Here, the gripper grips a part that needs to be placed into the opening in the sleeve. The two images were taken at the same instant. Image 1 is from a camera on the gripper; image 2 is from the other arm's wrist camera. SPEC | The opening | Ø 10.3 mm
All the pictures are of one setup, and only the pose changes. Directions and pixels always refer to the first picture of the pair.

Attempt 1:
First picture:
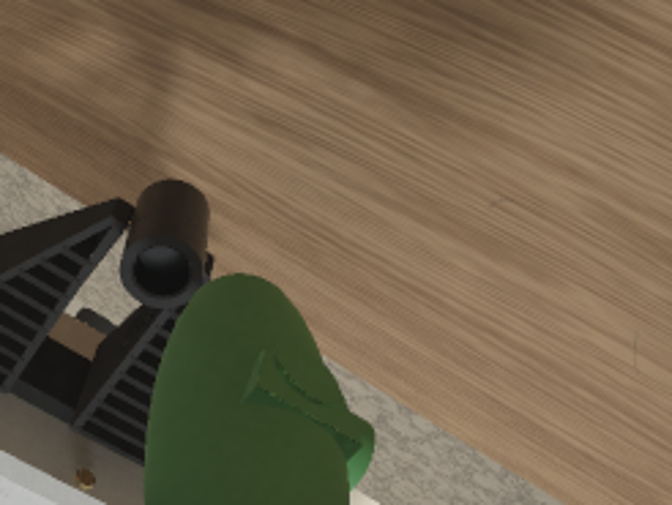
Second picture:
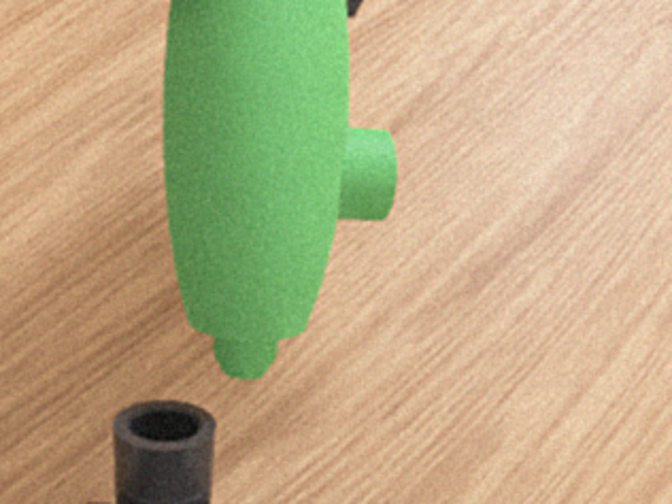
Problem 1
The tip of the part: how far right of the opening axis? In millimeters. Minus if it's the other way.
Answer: 14
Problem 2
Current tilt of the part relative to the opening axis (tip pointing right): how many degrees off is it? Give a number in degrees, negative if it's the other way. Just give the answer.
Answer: -2
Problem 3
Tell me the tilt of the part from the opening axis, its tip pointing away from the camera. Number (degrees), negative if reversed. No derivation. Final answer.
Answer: 3
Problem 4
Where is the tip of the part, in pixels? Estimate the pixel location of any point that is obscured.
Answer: [238, 296]
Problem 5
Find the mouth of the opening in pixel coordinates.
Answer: [161, 273]
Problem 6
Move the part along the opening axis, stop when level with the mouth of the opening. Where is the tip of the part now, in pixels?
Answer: [238, 280]

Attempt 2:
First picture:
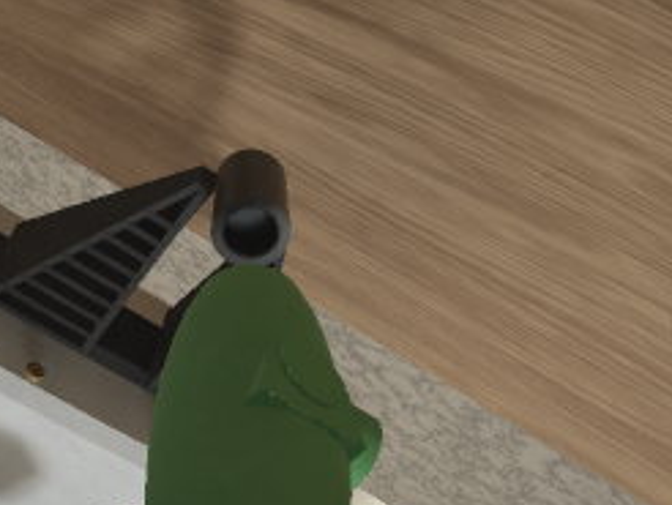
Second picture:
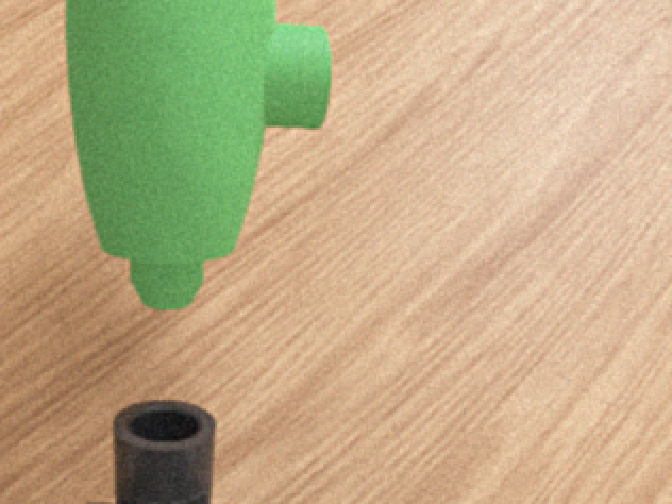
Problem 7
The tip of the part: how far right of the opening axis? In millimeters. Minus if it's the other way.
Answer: 0
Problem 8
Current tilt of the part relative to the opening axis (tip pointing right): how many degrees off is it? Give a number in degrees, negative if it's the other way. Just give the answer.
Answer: 0
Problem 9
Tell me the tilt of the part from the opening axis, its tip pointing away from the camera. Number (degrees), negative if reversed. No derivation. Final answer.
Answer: 0
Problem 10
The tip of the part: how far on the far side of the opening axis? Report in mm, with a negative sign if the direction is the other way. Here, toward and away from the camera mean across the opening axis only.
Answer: 0
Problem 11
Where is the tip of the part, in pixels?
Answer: [250, 285]
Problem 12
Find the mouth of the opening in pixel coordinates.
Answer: [250, 233]
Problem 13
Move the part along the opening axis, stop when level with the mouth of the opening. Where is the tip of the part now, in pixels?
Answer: [250, 233]

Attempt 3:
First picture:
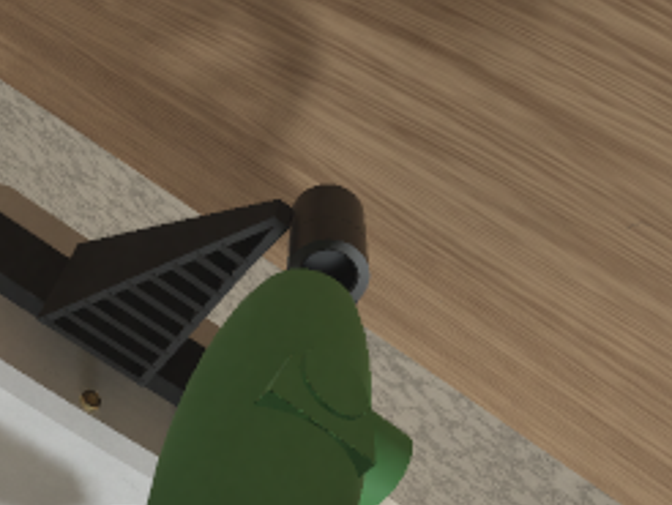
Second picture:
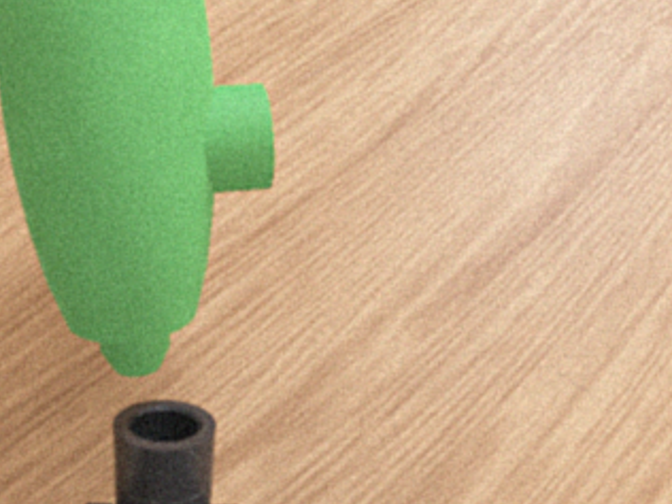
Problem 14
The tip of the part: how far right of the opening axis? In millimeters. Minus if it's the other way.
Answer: -3
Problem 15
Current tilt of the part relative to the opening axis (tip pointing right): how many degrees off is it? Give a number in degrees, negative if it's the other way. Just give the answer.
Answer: 7
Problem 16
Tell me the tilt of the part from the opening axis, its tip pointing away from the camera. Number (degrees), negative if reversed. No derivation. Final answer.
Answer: 1
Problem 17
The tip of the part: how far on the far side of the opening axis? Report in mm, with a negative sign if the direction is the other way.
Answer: -3
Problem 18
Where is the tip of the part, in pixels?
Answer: [310, 291]
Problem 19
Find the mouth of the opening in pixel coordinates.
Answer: [327, 276]
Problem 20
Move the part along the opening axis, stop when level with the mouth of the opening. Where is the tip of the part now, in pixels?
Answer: [311, 264]

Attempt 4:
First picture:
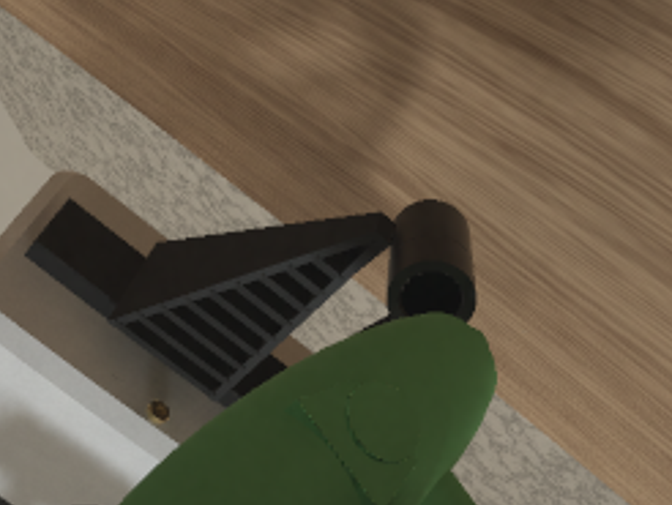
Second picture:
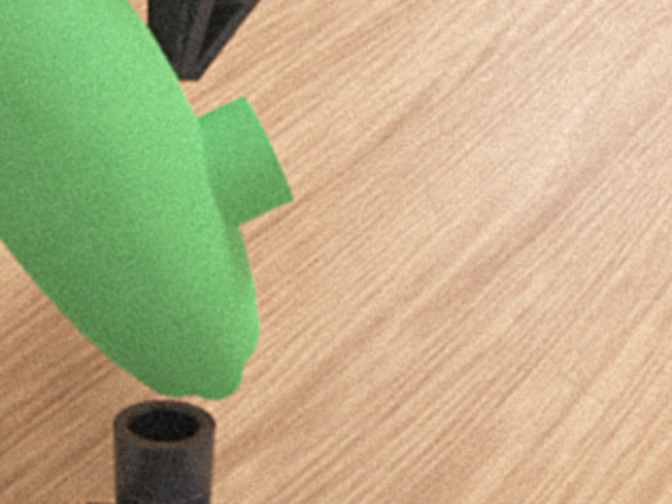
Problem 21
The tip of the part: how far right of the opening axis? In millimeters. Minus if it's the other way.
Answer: 6
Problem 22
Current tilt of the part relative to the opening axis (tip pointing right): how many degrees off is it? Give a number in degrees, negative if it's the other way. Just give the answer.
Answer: 31
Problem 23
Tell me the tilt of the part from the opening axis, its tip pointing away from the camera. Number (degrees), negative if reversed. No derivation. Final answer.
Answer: 9
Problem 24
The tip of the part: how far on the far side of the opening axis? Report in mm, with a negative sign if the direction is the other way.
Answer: 5
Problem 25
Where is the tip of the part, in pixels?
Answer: [471, 345]
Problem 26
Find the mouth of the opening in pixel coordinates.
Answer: [431, 300]
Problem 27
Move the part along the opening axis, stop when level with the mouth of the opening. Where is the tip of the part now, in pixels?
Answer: [469, 324]
